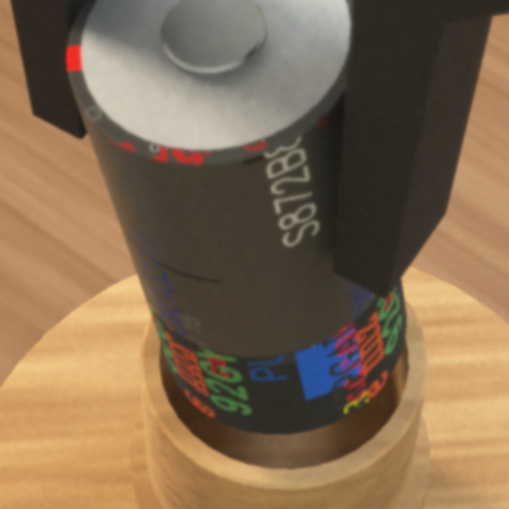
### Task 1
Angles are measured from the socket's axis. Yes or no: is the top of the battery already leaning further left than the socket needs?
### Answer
yes
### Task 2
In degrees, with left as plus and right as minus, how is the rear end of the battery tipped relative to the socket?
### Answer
+8°
